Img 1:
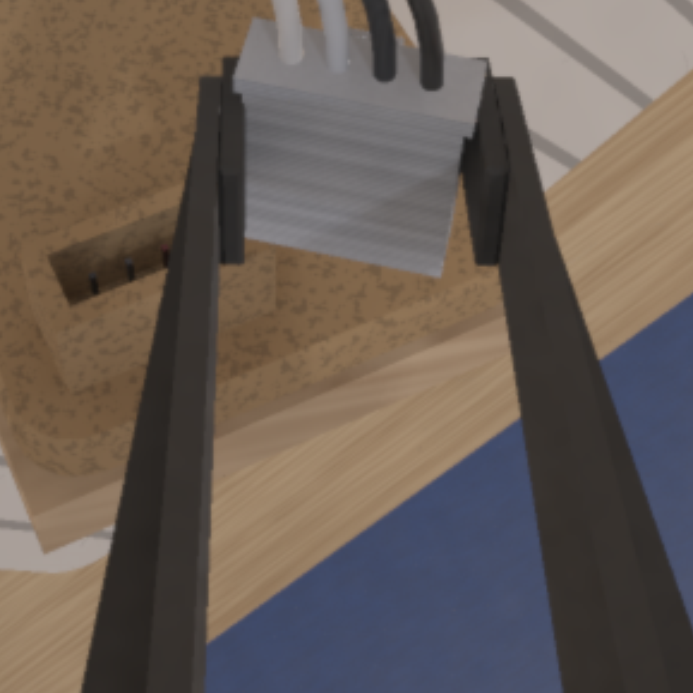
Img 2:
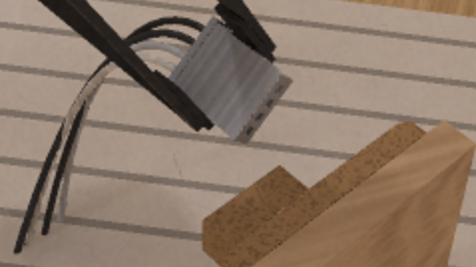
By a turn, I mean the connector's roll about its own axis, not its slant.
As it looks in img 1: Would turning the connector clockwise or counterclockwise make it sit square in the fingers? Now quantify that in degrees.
14 degrees counterclockwise
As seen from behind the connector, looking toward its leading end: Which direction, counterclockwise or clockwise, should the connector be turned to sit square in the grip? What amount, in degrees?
14 degrees counterclockwise
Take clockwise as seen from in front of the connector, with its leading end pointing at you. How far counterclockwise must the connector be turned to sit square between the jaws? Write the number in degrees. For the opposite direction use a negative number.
-14
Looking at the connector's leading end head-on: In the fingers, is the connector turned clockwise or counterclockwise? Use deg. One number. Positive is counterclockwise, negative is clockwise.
14
